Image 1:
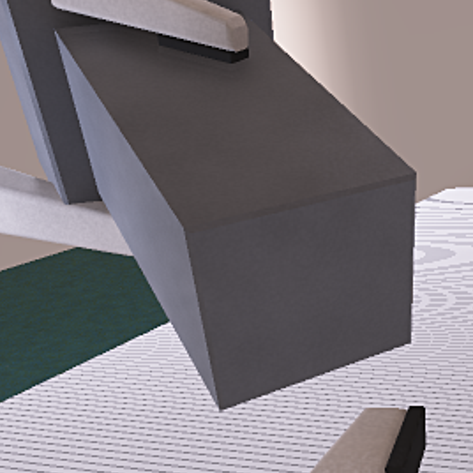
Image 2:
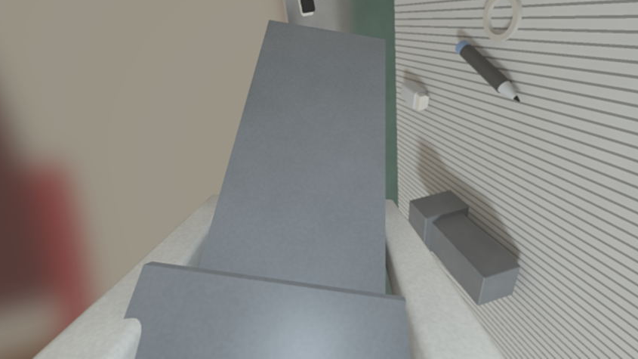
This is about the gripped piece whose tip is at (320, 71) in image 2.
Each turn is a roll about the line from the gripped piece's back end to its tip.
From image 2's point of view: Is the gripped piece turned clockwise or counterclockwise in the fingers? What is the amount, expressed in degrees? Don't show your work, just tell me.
7° clockwise
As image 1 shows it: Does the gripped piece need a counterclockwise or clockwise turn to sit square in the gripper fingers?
Clockwise
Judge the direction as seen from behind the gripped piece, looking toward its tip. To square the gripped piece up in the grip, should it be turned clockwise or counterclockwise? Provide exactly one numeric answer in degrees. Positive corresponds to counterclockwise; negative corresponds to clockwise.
7
